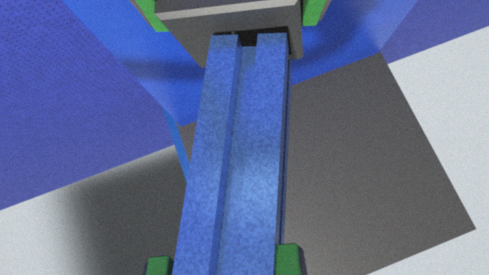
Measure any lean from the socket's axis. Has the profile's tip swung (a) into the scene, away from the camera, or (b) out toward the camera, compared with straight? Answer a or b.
a
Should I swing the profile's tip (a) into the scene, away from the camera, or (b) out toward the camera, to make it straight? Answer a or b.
b
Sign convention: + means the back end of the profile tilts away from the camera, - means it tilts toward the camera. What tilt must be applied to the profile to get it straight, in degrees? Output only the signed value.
+10
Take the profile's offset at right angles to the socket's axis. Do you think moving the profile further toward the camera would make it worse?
Yes
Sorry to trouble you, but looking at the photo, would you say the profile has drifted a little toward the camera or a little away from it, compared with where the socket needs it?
toward
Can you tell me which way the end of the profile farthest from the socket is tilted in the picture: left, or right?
Left
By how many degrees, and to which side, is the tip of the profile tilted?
6° to the right
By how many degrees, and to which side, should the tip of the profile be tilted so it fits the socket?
6° to the left
